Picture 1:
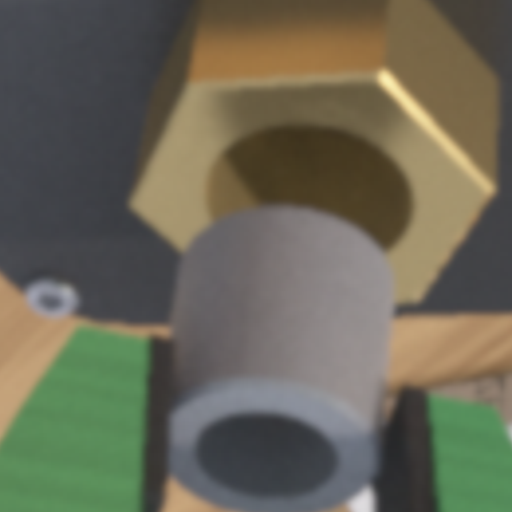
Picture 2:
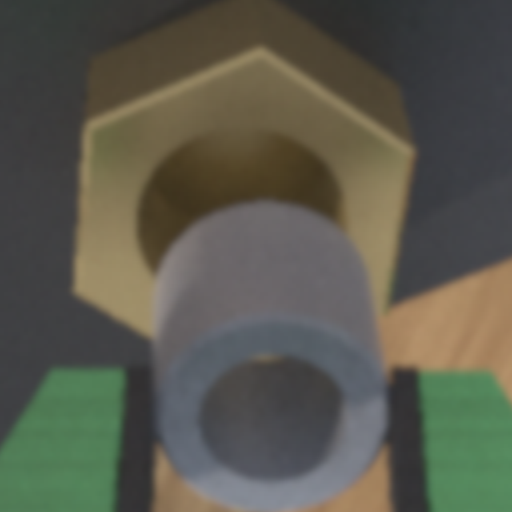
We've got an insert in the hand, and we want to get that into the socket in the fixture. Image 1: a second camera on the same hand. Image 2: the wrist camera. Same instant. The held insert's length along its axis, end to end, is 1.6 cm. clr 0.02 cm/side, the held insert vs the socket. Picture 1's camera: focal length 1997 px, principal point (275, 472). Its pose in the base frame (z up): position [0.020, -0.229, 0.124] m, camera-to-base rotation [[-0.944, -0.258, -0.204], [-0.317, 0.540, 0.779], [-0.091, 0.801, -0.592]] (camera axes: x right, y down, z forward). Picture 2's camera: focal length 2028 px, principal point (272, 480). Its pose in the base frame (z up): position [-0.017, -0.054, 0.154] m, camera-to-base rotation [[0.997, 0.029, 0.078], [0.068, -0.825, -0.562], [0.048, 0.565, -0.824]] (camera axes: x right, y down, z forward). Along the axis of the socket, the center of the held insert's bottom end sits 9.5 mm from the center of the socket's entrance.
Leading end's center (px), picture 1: (286, 282)
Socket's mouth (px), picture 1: (308, 201)
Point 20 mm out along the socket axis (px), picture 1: (285, 408)
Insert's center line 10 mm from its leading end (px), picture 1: (274, 390)
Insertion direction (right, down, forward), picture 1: [0.09, -0.80, 0.59]
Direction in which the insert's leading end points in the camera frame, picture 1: [0.09, -0.80, 0.59]
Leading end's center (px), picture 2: (263, 300)
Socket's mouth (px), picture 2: (241, 225)
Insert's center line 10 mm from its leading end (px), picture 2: (269, 373)
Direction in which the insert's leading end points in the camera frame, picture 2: [-0.05, -0.57, 0.82]
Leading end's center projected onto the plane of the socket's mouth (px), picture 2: (257, 238)
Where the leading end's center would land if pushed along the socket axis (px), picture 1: (297, 187)
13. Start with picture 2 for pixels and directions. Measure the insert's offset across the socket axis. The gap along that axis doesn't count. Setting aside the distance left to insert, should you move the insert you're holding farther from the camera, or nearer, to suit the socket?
Nearer
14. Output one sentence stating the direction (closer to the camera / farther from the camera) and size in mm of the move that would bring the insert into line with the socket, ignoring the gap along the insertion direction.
Move it 1 mm closer to the camera.
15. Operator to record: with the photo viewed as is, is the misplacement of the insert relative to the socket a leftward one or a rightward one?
Rightward
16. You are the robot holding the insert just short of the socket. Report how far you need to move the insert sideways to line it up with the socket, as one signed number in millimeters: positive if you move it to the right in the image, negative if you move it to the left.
-1 mm
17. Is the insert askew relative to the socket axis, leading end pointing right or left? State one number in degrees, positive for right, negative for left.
0.0
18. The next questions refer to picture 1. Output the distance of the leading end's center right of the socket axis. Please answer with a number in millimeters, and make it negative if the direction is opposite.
-1
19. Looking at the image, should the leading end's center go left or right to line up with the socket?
Right
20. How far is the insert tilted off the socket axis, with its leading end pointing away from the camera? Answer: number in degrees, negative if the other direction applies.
0.0
